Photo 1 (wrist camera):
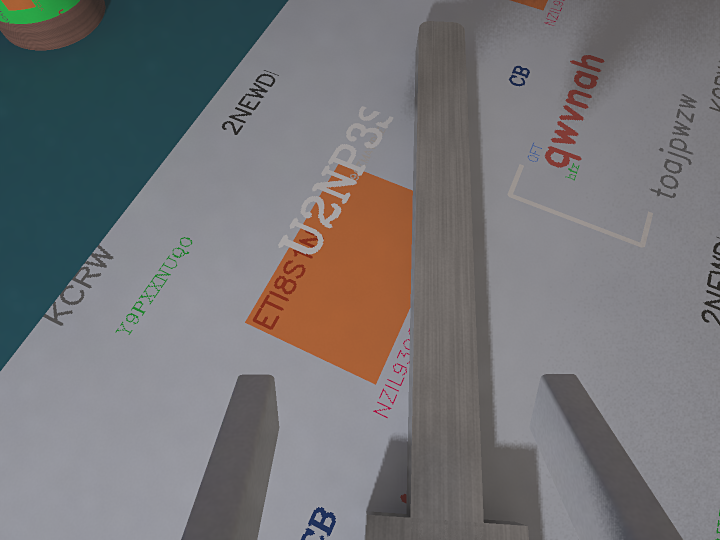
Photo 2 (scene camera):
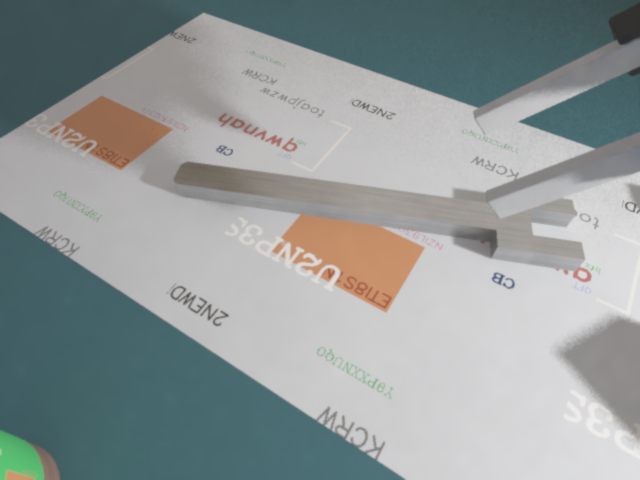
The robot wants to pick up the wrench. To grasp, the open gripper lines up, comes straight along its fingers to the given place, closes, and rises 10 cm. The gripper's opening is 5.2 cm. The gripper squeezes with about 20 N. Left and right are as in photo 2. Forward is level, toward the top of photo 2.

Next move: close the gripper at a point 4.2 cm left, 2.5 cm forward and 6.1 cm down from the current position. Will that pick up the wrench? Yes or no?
Yes
